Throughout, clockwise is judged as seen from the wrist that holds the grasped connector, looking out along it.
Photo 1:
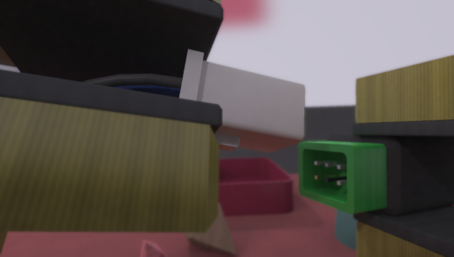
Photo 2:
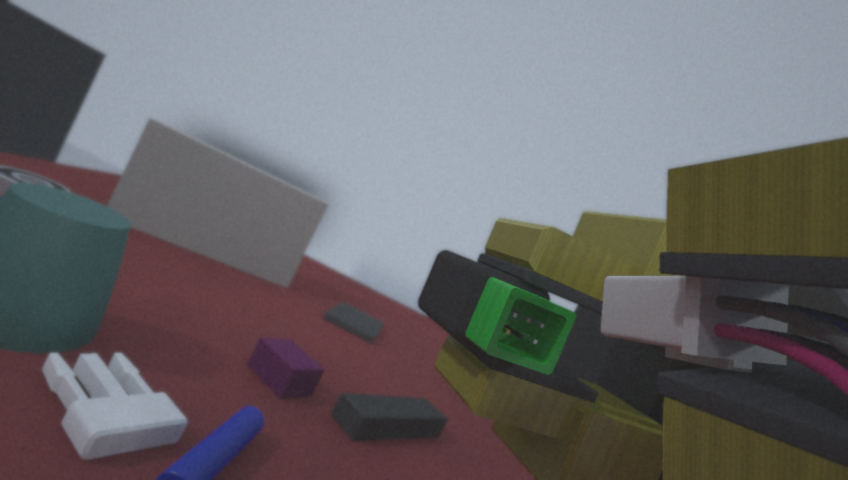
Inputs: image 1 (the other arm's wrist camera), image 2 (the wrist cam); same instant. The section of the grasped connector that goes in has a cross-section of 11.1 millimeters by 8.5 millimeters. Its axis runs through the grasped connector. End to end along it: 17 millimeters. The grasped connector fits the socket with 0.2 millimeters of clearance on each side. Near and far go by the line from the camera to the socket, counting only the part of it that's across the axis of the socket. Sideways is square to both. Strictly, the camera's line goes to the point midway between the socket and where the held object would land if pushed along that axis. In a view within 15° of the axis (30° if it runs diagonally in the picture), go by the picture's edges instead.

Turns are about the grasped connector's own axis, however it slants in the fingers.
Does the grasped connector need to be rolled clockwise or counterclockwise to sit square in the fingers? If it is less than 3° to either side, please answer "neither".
counterclockwise
